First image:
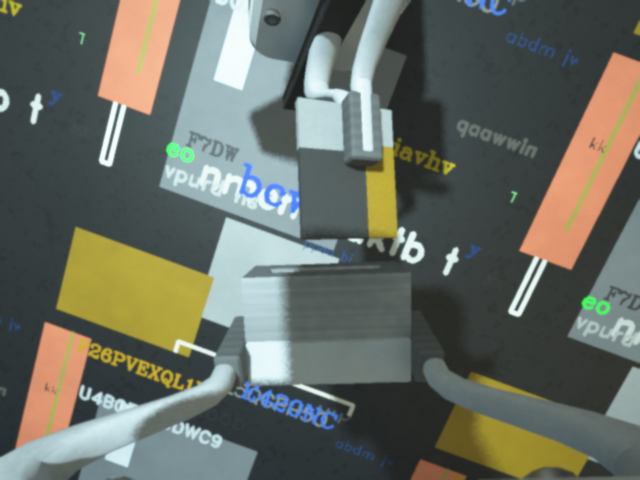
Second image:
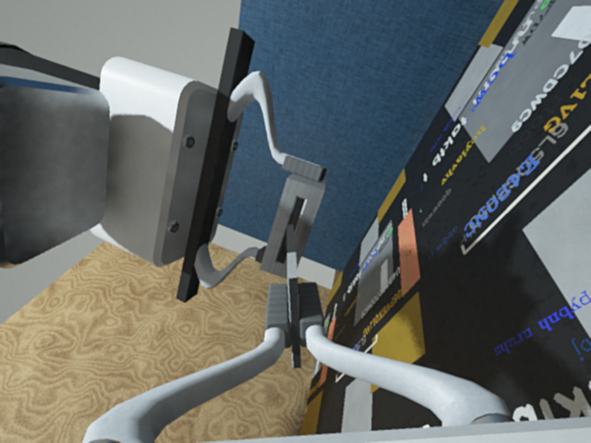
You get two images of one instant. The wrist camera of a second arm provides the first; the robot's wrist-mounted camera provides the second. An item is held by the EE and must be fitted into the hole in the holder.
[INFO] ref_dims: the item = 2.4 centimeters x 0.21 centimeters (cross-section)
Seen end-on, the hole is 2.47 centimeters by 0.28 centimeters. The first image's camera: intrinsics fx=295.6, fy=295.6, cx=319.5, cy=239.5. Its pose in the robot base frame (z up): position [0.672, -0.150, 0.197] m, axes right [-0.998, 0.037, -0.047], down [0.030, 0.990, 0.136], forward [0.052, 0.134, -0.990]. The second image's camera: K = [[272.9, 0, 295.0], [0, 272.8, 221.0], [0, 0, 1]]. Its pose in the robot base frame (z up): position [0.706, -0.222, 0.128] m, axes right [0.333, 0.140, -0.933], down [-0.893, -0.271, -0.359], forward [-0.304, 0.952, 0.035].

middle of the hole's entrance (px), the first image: [325, 268]
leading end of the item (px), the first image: [350, 238]
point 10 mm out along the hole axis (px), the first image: [323, 224]
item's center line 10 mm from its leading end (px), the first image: [349, 196]
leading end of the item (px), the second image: [291, 258]
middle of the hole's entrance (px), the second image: [290, 232]
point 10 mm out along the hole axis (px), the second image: [285, 242]
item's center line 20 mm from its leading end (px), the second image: [293, 294]
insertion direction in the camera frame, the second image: [0.12, -0.28, 0.95]
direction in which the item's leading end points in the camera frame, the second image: [-0.04, -0.32, 0.95]
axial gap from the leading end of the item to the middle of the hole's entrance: 6.2 mm
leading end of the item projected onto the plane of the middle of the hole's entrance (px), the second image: [294, 251]
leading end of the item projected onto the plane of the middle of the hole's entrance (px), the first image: [351, 265]
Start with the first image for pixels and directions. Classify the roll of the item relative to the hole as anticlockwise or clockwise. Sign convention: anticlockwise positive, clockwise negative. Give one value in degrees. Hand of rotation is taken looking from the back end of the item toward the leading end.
20
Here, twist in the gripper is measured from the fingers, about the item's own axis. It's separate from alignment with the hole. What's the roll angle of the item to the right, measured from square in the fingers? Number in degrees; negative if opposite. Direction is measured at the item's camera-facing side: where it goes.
0
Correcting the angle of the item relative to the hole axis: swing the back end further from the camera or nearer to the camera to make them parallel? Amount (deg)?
nearer, 9°
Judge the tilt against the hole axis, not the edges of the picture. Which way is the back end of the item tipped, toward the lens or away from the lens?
Away from the lens
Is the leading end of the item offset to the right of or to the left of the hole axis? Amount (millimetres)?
right, 6.1 mm
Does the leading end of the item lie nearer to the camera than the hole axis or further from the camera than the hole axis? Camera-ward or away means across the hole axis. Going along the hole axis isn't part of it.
further
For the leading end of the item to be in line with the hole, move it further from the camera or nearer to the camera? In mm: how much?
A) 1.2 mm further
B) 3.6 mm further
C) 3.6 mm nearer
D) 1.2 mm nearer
C
